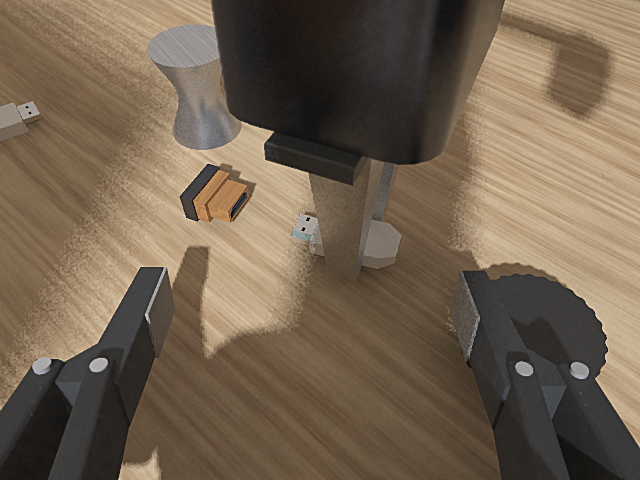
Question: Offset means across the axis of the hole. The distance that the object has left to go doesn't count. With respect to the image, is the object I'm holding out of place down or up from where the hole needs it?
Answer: down
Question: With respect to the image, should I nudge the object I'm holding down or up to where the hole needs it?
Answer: up
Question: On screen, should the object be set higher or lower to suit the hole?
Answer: higher
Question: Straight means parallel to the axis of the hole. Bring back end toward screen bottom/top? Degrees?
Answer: Toward screen bottom, 5°
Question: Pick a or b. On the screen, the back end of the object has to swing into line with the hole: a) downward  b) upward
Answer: a
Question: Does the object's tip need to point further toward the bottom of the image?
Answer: No
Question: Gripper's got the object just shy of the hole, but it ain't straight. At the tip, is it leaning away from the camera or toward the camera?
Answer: Toward
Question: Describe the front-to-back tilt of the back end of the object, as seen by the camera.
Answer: Leaning away from the camera
